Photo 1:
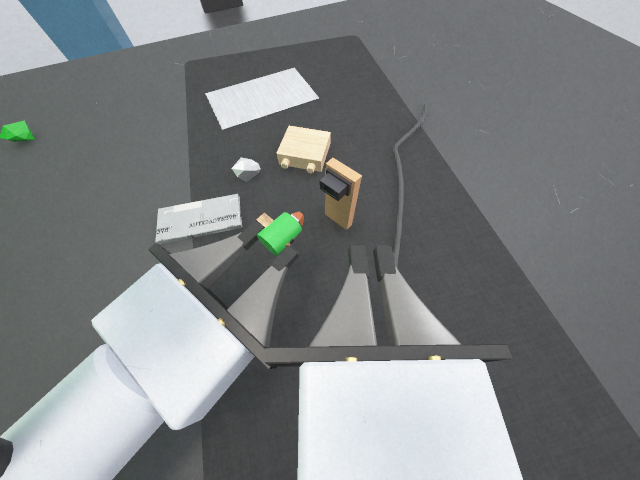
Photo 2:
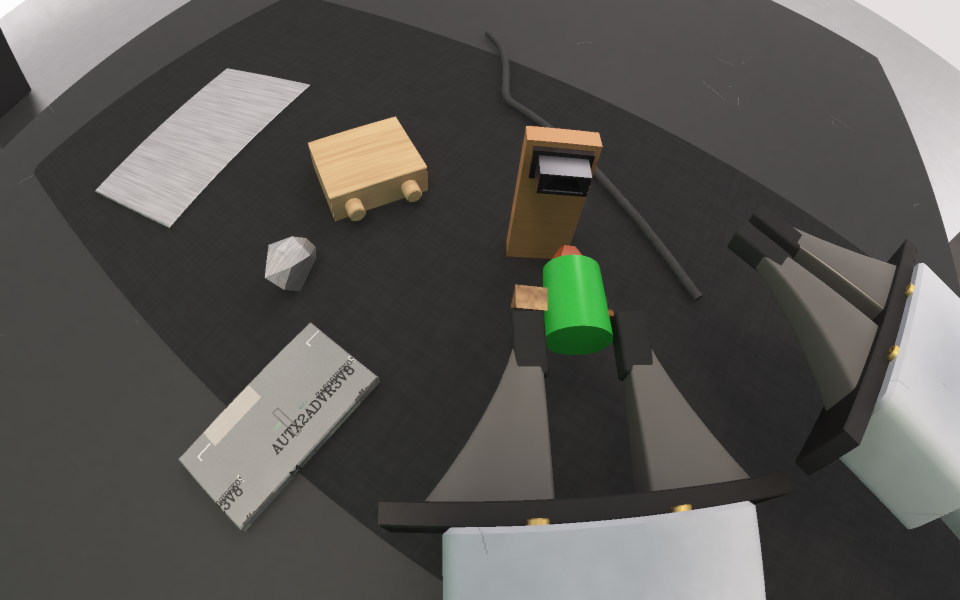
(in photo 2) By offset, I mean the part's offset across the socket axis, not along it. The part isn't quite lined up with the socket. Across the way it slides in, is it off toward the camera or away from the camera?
toward
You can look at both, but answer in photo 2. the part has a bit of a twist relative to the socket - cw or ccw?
cw
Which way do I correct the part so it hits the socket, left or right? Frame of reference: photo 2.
right
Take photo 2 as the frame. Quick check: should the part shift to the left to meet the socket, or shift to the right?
It should shift to the right.
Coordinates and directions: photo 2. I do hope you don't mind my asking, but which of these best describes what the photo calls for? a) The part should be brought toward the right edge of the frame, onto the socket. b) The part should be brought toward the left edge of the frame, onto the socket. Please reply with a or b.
a
